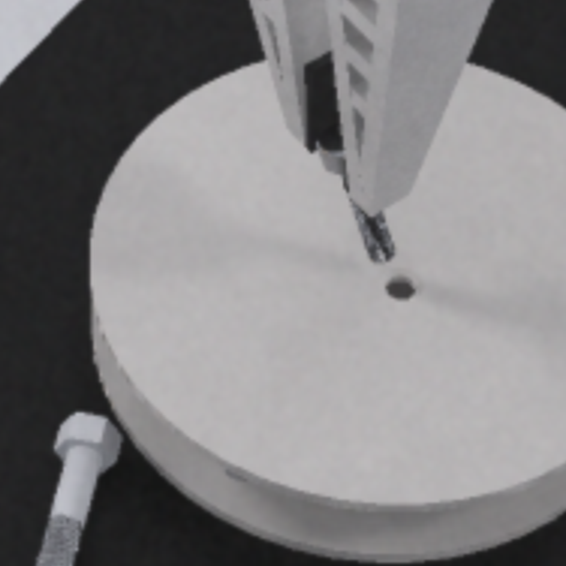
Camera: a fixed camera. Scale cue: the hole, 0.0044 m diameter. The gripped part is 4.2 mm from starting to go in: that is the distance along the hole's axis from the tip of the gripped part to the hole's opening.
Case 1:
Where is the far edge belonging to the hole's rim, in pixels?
(403, 272)
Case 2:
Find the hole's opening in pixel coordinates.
(401, 284)
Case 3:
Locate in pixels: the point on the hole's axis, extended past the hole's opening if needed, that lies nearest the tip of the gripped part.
(404, 265)
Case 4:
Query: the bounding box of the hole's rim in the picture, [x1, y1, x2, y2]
[386, 272, 417, 296]
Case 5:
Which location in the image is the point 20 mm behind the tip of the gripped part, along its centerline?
(346, 147)
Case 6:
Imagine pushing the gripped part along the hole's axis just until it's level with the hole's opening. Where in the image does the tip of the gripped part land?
(380, 273)
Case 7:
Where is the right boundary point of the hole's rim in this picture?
(416, 286)
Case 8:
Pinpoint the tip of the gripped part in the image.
(382, 255)
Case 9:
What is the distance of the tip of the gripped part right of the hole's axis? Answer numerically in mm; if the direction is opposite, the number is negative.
-3
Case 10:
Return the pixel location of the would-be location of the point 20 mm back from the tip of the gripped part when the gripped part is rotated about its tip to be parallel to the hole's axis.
(395, 162)
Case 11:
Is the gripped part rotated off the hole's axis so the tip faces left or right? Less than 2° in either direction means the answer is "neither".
right
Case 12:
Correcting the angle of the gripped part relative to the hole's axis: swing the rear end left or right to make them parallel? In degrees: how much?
right, 20°
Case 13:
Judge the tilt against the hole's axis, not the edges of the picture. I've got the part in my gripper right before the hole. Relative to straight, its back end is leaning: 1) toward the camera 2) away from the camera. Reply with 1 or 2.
2
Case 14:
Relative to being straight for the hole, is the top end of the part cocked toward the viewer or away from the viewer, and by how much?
Away from the viewer, 9°
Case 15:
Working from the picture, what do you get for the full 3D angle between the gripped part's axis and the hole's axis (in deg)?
22°
